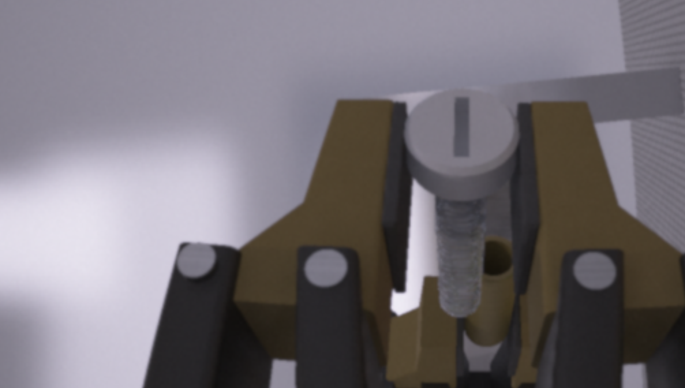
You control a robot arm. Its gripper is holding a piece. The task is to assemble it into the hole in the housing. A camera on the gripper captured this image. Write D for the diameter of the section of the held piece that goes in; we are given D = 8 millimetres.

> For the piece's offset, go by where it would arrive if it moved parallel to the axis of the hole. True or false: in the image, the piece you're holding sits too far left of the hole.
True
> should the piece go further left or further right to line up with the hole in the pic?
further right
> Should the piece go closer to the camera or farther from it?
Farther
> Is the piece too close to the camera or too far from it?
Too close
